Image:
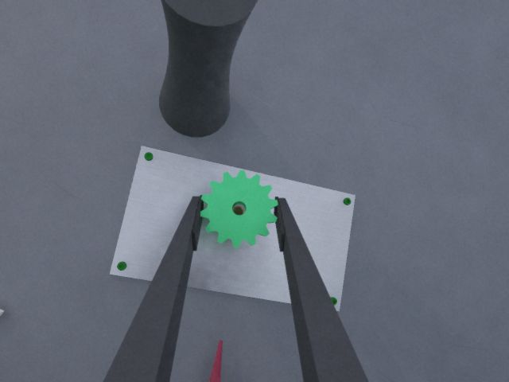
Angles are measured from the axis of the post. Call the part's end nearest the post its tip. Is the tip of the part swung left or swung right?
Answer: It's swung right.
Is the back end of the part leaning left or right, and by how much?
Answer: Left, 9°
